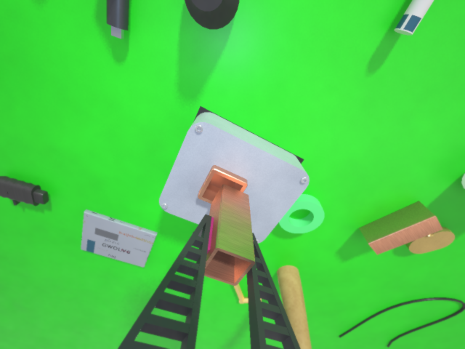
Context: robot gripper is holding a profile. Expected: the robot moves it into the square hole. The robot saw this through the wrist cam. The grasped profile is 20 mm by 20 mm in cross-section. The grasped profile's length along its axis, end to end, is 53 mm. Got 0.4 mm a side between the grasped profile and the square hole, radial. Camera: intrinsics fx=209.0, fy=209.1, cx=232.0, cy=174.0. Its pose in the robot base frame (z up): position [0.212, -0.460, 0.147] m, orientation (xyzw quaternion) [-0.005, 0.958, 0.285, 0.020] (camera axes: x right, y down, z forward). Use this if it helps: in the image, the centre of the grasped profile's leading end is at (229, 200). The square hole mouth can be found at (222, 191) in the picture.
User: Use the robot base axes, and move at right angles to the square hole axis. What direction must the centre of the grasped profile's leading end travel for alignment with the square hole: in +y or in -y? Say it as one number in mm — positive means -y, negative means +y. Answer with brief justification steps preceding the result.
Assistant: Move right ≈ -5.3 mm, along [-1.00, 0.06, -0.04]
Move away from the camera ≈ -6.8 mm, along [0.06, 1.00, 0.08]
y: -5.3 × 0.06 + -6.8 × 1.0 = -7.1 mm
So: 7.1

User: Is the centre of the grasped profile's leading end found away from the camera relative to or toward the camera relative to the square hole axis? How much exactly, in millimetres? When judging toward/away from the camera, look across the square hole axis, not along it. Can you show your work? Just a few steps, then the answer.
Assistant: Leading end at (229, 200), square hole at (222, 191)
Gap along the axis ≈ 0.3 mm
Pushed straight in, it lands at (229, 200)
Its miss has a component of 8.3 px away from the camera
Scale that way ≈ 1.22 px/mm
Offset = 8.3 / 1.22 = 6.8 mm
So: 6.8 mm away

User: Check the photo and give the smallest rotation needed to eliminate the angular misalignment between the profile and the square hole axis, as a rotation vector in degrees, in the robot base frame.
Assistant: [0, -1, 0]

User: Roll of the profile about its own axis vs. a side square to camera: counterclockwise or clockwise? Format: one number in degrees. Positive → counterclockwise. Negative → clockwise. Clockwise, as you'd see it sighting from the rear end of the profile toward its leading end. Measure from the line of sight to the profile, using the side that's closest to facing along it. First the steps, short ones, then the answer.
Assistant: Across its leading end, its midline runs from (216, 194) to (242, 205)
Square to the camera, that would run from (215, 199) to (244, 201)
So it's rolled about 25° clockwise
So: -25

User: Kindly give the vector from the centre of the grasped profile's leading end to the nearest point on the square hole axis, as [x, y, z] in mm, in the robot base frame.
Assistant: [4.9, -7.1, -0.4]

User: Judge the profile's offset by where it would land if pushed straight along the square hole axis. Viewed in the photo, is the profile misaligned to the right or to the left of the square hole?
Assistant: Right

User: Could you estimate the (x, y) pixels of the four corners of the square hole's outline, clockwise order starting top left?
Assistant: (214, 173), (243, 185), (229, 208), (201, 196)

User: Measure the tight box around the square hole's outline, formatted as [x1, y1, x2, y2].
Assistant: [201, 173, 243, 208]

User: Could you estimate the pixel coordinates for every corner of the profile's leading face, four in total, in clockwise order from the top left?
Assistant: (222, 183), (249, 195), (235, 215), (210, 205)

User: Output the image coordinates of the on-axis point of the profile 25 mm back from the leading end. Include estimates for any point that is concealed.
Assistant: (228, 225)

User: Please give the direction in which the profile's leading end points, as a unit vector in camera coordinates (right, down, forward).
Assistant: [0.01, -0.47, 0.88]

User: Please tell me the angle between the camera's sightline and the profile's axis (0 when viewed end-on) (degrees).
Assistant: 35

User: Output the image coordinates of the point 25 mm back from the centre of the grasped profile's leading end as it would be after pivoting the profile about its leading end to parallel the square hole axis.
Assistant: (229, 225)

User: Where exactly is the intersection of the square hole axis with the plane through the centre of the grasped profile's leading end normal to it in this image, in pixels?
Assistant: (222, 191)
